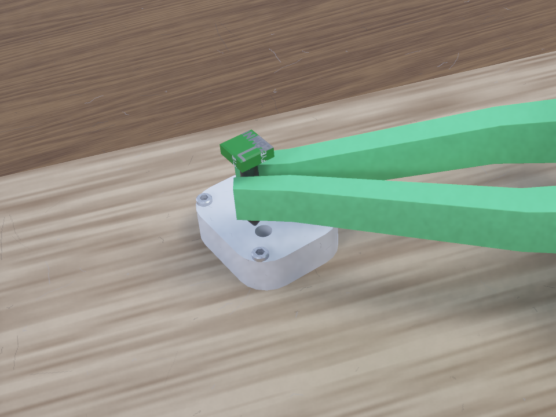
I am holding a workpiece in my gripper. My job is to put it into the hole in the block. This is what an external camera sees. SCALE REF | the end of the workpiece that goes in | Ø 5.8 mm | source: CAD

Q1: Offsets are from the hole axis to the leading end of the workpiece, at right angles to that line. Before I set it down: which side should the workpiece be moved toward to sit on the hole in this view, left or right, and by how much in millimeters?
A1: Right, 2.6 millimeters
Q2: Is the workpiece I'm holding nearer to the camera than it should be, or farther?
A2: It's nearer than it should be.
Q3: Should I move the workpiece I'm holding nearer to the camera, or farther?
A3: I should move it farther.
